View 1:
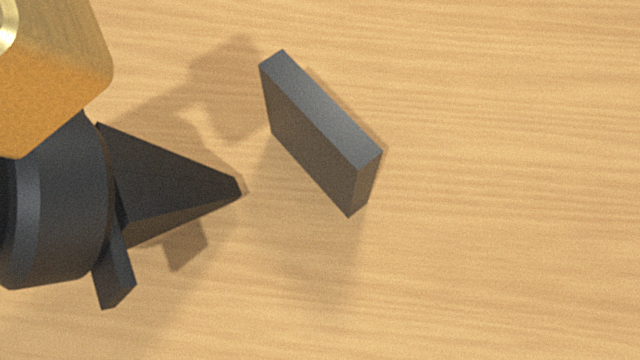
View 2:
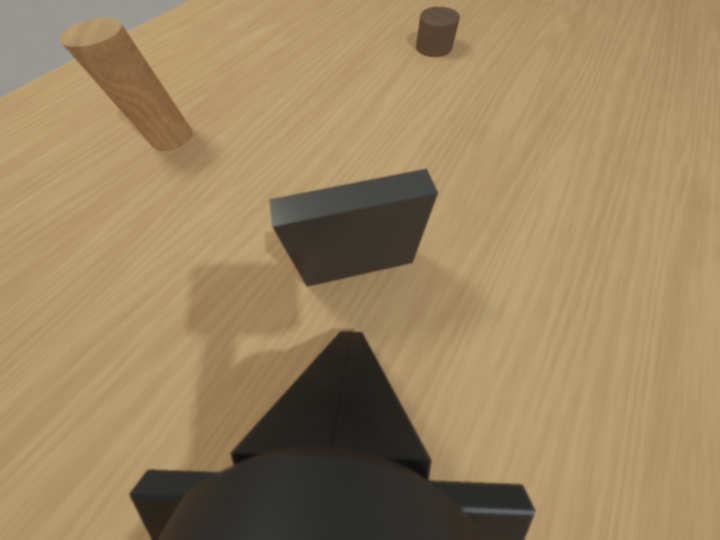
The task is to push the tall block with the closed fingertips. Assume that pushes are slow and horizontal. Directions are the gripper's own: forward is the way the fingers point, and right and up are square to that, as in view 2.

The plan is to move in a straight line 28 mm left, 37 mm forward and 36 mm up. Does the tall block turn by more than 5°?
Yes
